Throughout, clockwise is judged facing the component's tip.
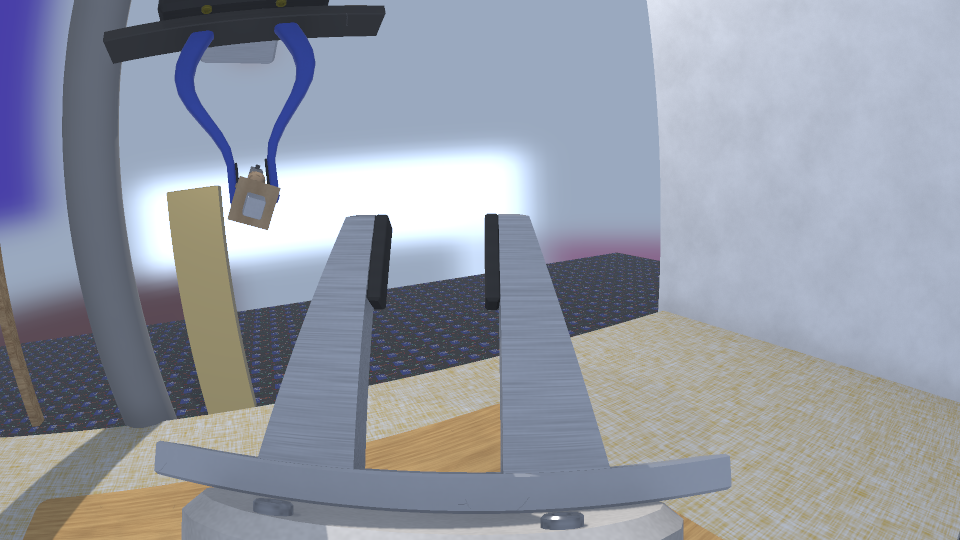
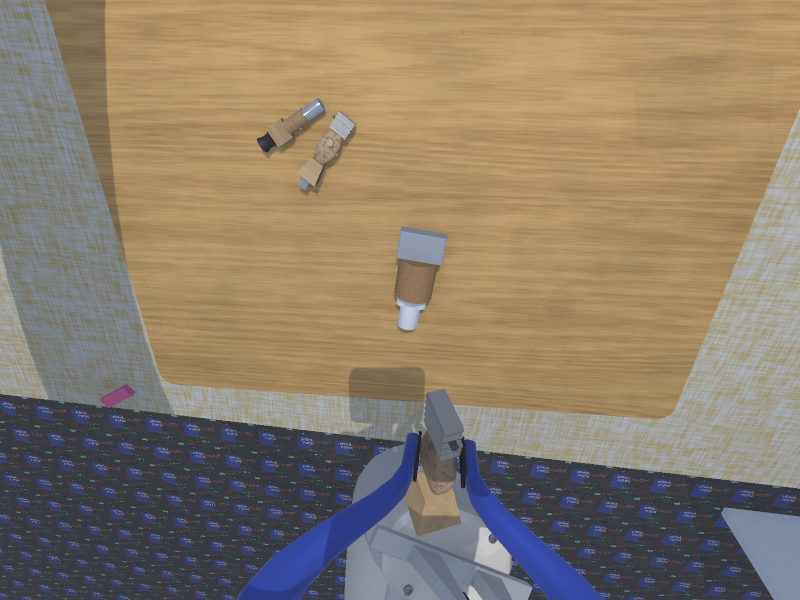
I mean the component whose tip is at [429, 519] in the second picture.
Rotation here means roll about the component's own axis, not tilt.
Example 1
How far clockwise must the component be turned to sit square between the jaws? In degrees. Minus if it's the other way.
-24
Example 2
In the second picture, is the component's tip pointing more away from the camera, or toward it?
away
